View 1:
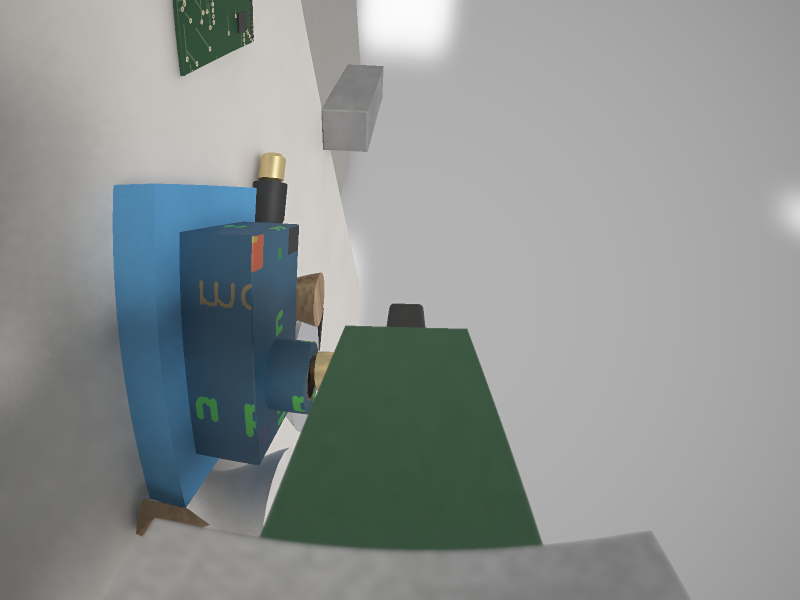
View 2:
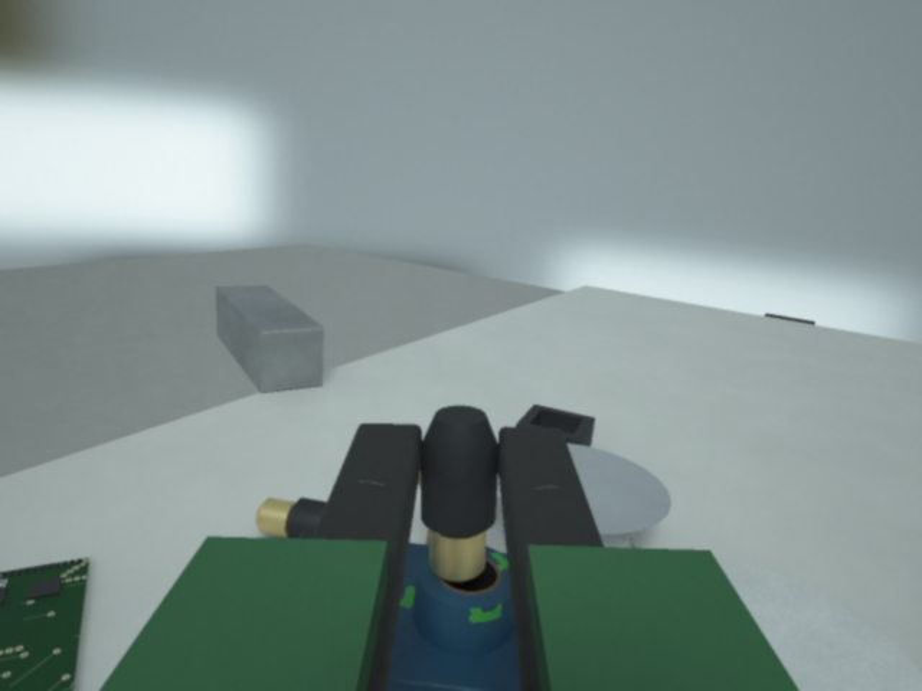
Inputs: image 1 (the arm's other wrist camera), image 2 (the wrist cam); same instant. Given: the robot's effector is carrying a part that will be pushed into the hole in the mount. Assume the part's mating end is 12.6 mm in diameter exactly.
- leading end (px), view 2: [456, 569]
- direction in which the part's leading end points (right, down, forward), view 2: [-0.02, 0.96, 0.28]
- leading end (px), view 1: [312, 370]
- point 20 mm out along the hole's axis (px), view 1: [373, 384]
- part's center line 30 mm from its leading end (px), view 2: [459, 448]
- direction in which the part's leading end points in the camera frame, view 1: [-1.00, -0.03, 0.01]
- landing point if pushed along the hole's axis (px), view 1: [311, 370]
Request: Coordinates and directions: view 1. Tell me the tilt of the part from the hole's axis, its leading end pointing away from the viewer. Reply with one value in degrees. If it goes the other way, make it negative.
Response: 2
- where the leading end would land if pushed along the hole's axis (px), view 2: [456, 571]
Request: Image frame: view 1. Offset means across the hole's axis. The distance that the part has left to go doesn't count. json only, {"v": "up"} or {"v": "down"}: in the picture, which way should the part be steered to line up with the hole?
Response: {"v": "down"}
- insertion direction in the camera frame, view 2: [-0.08, 0.96, 0.28]
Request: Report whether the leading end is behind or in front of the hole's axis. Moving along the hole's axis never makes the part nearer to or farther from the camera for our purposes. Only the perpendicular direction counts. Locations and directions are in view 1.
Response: in front
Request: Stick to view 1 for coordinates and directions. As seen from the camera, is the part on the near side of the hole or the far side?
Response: near
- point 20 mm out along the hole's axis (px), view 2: [476, 494]
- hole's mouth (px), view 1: [311, 378]
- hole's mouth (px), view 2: [468, 572]
